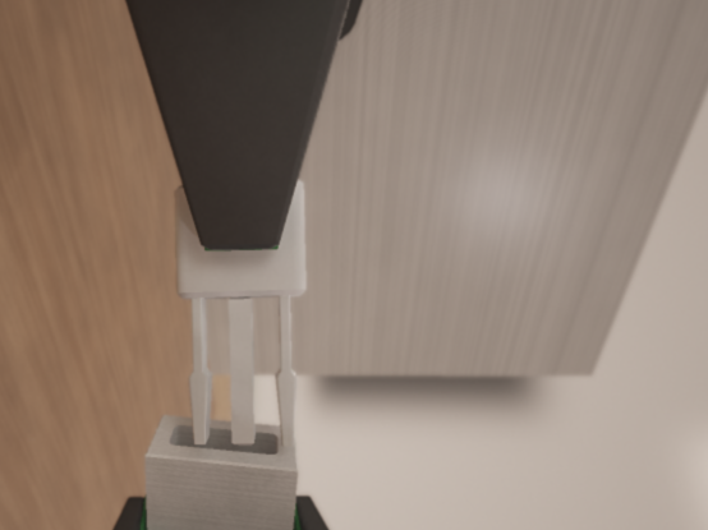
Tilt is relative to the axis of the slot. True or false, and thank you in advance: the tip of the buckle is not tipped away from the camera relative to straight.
True
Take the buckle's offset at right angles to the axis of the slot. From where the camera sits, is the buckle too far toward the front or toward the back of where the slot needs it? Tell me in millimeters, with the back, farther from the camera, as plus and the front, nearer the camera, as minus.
-2.9 mm
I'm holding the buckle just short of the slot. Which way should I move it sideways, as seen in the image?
Left.
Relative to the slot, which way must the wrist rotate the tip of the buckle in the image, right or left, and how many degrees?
Left, 4 degrees
